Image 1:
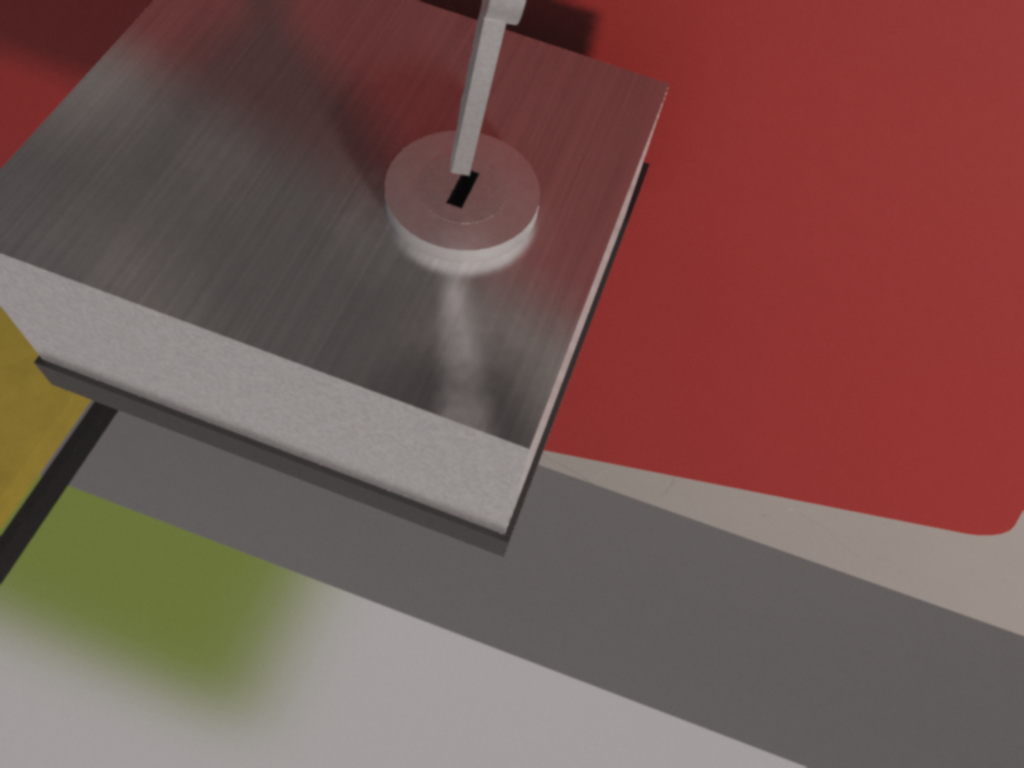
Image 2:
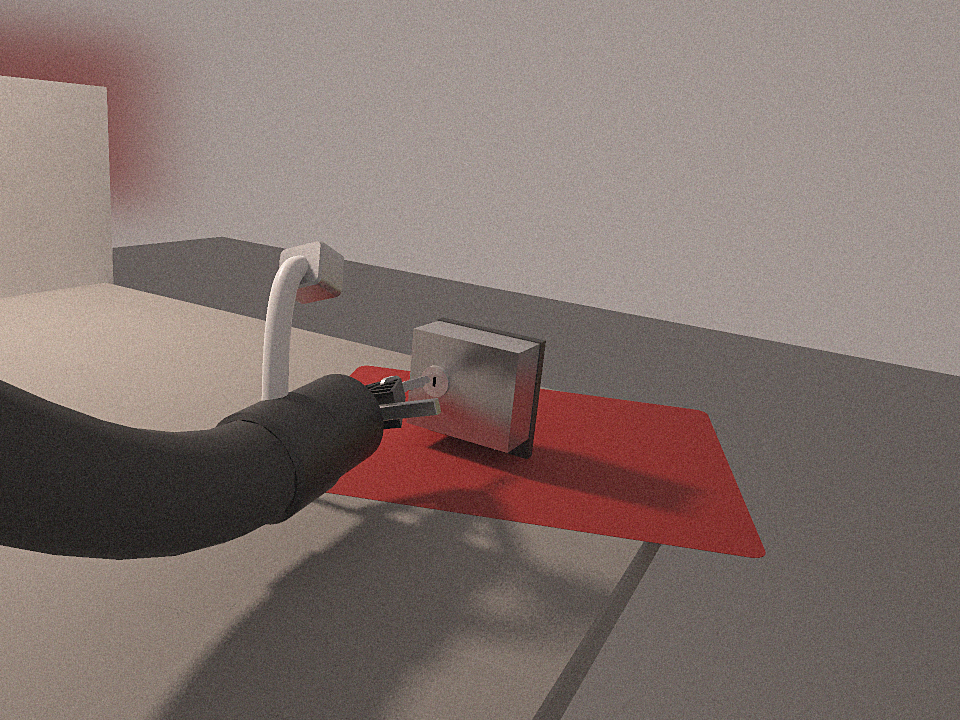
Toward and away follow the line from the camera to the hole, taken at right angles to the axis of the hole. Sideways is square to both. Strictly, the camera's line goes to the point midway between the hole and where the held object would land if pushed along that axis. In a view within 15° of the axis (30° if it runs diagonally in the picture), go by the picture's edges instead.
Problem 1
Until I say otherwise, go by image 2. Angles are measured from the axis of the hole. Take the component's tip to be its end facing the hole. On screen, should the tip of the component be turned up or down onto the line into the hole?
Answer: up

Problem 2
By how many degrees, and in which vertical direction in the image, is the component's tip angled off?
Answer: 4° down

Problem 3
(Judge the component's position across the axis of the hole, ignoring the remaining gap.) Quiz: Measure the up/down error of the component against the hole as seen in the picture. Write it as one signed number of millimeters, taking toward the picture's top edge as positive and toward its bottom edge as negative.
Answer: +3 mm

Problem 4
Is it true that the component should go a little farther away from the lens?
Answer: Yes

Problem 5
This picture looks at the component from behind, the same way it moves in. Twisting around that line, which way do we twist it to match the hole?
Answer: Clockwise.

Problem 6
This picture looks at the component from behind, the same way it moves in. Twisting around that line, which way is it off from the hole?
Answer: Counterclockwise.

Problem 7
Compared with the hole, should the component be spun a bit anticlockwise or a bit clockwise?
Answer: clockwise

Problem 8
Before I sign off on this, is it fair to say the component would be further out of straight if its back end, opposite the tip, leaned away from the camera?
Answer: Yes

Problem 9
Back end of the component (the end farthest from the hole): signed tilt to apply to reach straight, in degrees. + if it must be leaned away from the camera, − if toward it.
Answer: -5°
